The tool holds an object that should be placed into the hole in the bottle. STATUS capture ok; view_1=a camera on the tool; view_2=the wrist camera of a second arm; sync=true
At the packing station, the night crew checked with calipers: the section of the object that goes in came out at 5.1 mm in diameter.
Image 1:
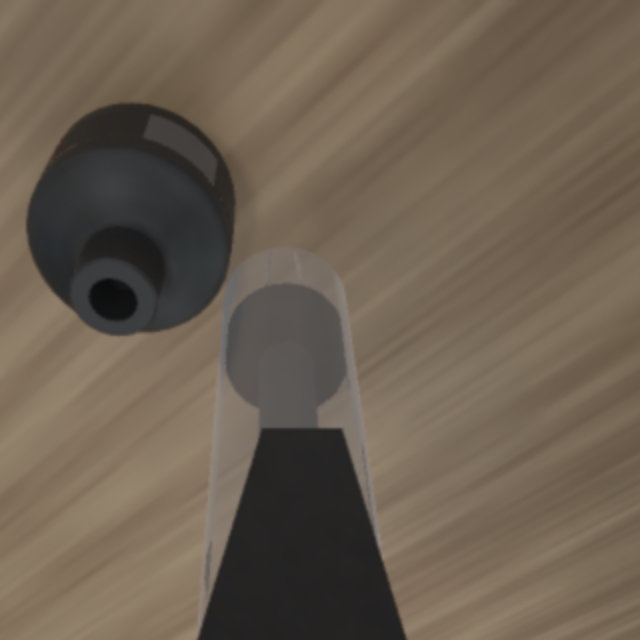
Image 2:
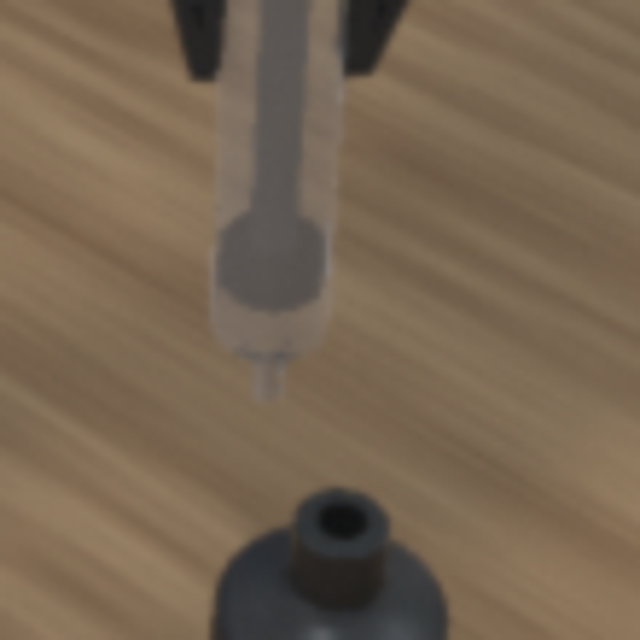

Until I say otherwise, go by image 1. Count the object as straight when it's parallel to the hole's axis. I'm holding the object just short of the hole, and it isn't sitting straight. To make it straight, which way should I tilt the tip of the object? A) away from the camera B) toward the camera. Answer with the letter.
B
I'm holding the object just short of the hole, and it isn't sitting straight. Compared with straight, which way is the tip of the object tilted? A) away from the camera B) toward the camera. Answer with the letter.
A
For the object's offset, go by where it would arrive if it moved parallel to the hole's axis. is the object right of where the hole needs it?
yes
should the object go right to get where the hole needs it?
no
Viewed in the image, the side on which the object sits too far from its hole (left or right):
Right
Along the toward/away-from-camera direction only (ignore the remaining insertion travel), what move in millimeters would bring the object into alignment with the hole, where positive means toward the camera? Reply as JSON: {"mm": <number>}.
{"mm": -11.2}
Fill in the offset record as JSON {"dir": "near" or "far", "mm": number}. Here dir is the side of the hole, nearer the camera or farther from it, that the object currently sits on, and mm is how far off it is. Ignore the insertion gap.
{"dir": "near", "mm": 11.2}
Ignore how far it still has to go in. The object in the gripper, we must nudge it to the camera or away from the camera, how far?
Away from the camera, 11.2 mm.
